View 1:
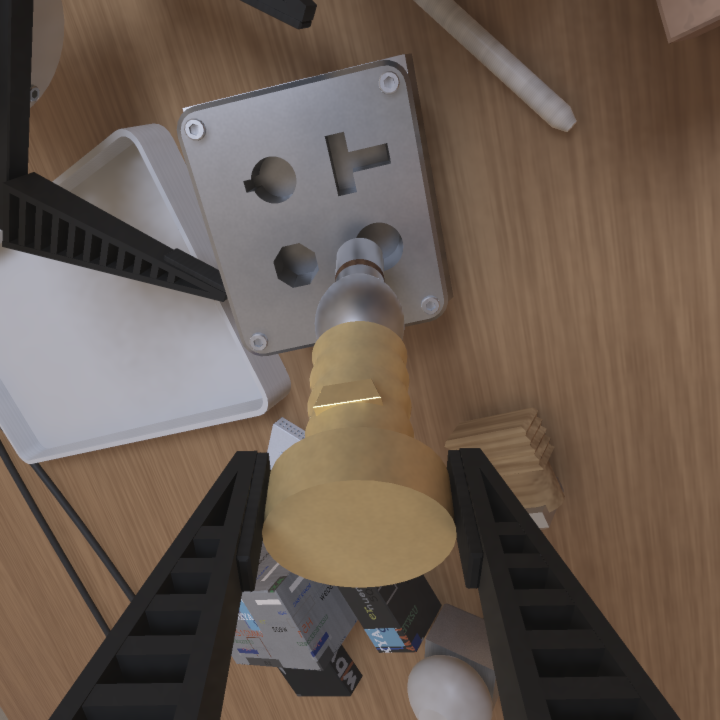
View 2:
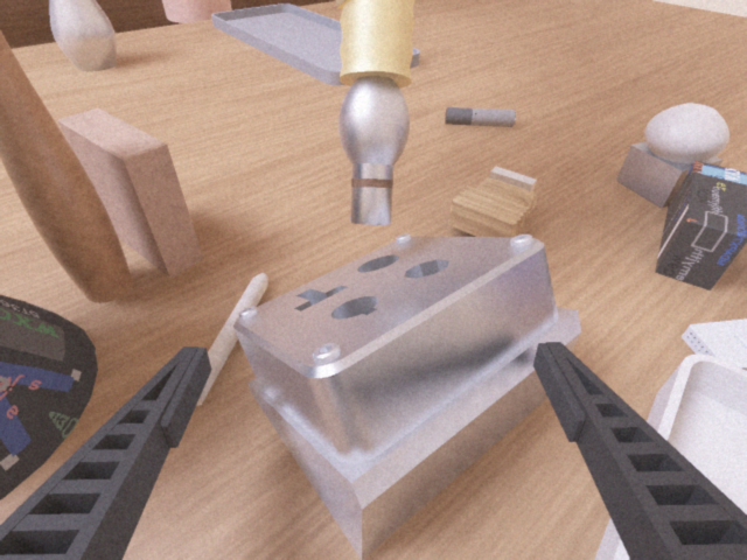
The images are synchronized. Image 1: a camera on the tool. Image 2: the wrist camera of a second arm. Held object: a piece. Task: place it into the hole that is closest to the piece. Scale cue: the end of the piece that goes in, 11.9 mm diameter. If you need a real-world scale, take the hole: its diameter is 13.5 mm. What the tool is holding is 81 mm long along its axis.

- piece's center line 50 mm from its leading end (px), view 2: x=376, y=35

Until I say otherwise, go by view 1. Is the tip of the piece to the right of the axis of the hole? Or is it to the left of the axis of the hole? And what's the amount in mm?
left, 5 mm

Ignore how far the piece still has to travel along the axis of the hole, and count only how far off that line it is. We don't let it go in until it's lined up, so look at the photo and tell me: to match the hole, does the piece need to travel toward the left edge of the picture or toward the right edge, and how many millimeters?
Toward the right edge, 5 mm

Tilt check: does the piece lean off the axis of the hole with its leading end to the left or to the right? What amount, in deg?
0°

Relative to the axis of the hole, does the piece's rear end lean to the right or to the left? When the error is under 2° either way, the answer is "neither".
neither
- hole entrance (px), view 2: x=378, y=263
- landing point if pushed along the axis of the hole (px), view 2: x=384, y=266
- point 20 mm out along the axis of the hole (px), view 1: x=381, y=263
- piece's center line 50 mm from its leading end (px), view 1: x=359, y=397
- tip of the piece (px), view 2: x=370, y=223
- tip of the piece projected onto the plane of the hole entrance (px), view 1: x=359, y=247
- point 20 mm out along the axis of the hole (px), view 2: x=358, y=201

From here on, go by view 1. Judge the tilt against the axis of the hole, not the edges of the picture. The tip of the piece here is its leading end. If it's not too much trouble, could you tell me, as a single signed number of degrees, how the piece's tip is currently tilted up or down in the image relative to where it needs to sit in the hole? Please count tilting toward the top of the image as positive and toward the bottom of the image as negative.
+21°
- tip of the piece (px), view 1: x=359, y=257

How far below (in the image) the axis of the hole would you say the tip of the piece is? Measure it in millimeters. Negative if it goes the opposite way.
0
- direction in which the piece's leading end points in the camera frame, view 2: [-0.03, 0.98, 0.19]
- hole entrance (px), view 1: x=378, y=247
